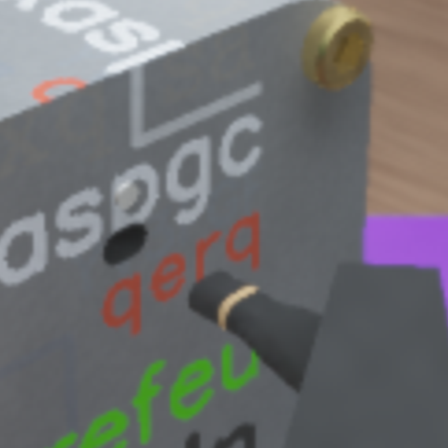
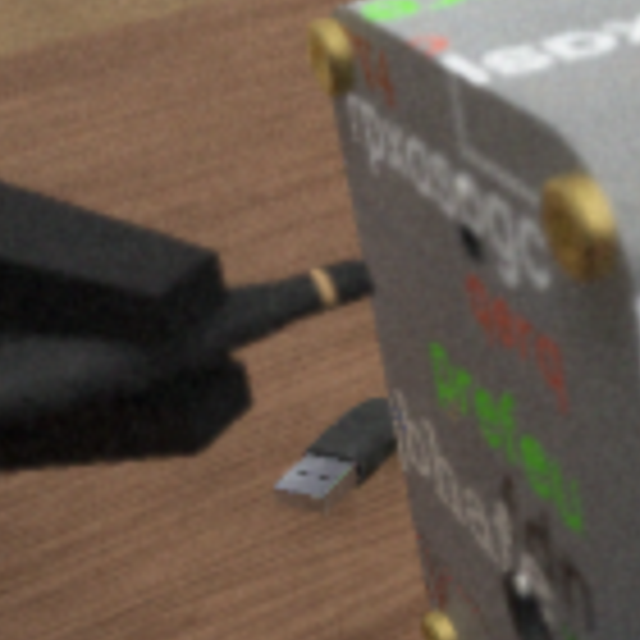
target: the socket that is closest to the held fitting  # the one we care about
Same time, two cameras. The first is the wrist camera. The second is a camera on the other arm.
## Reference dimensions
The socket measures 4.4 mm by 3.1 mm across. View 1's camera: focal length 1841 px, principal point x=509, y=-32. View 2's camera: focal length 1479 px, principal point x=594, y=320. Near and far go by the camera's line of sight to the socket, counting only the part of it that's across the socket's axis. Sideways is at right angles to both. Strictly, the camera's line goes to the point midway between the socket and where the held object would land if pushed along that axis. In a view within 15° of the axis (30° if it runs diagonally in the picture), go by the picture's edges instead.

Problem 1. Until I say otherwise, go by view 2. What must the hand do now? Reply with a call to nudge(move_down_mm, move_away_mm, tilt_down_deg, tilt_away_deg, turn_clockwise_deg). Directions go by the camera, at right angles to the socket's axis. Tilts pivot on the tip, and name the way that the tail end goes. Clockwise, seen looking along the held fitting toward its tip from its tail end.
nudge(0.0, 0.0, 0, 0, 0)

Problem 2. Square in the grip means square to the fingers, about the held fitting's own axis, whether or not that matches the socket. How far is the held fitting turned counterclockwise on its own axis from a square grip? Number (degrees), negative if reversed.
0

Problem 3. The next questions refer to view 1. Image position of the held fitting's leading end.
x=207, y=290

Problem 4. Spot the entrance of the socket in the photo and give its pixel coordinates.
x=125, y=243

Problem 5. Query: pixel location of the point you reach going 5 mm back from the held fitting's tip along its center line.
x=255, y=317

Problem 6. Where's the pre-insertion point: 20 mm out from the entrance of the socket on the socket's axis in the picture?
x=315, y=351

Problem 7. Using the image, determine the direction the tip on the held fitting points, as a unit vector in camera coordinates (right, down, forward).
[-0.78, -0.30, 0.55]

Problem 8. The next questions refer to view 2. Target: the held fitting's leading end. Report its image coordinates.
x=365, y=276

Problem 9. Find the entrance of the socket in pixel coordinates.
x=471, y=244

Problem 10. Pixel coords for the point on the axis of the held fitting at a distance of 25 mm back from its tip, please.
x=33, y=379

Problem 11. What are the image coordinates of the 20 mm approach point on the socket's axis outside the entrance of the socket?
x=226, y=319

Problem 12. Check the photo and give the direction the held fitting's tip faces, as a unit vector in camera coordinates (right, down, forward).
[0.88, -0.30, 0.38]

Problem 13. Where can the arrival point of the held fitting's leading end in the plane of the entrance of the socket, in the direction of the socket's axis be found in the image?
x=471, y=244

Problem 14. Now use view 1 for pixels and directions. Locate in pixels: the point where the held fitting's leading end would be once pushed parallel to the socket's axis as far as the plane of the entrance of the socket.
x=125, y=243
